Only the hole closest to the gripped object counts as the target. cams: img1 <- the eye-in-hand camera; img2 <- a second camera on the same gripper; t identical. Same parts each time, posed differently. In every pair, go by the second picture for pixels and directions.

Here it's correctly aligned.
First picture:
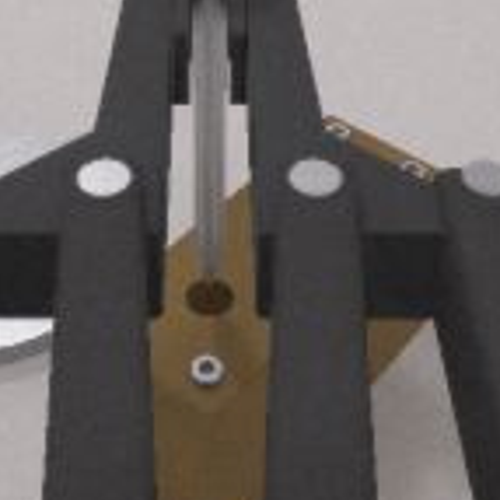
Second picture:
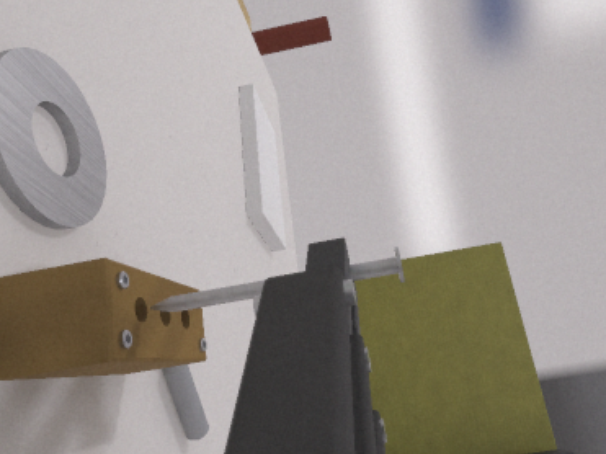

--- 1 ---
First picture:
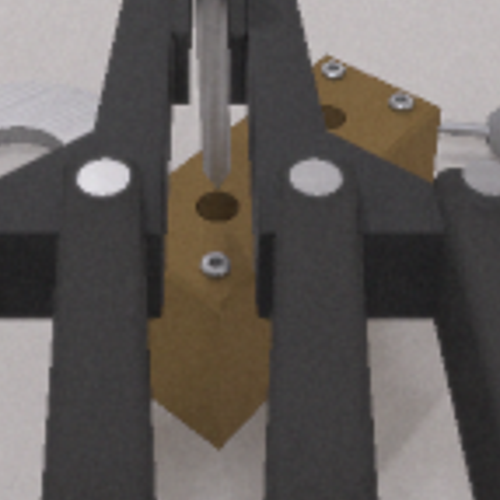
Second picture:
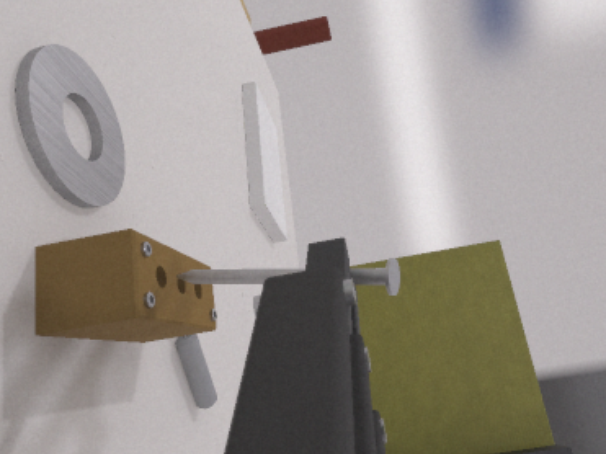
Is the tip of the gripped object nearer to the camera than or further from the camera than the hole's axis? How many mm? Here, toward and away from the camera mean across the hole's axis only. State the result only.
nearer, 1.5 mm
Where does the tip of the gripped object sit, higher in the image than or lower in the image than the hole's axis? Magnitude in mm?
lower, 0.7 mm
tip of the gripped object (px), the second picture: (176, 276)
